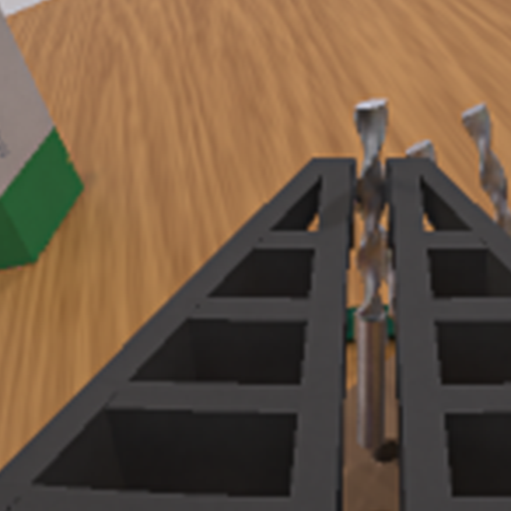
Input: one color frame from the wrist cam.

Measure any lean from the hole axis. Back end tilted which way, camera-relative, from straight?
Toward the camera.
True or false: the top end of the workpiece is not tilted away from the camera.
True
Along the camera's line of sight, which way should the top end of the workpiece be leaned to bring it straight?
Away from the camera
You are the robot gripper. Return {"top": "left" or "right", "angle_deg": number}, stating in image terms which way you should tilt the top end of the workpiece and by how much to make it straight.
{"top": "left", "angle_deg": 16}
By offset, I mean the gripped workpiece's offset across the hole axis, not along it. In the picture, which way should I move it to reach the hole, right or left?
right
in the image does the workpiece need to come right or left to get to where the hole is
right
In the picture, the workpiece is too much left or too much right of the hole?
Too much left
